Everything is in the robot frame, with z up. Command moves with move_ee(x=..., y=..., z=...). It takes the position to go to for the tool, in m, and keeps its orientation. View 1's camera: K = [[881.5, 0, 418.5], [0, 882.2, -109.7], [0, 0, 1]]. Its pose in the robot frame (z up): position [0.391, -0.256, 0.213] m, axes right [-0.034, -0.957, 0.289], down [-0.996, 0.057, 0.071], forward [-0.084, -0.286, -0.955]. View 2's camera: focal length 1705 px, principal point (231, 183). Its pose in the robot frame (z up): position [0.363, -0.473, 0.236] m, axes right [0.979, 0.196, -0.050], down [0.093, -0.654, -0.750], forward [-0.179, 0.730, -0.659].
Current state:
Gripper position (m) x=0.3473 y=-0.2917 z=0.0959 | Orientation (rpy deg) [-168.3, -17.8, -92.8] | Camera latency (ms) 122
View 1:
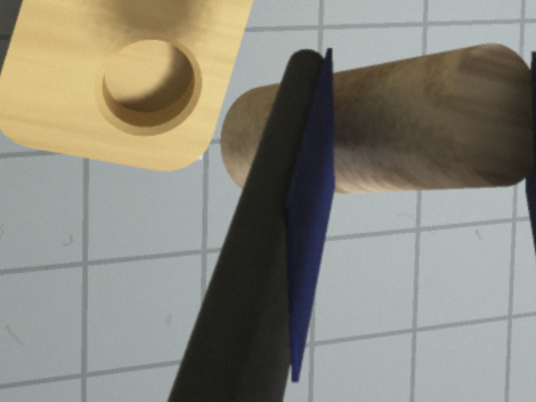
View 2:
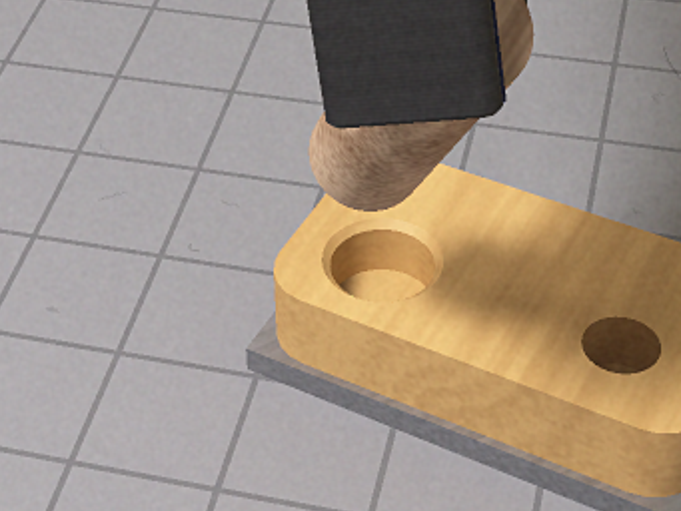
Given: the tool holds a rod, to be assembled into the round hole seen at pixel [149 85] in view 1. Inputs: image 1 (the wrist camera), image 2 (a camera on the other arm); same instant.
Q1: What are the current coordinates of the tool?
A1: x=0.3473 y=-0.2917 z=0.0959
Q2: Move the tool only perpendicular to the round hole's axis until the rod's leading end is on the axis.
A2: move_ee(x=0.3475, y=-0.2721, z=0.0959)
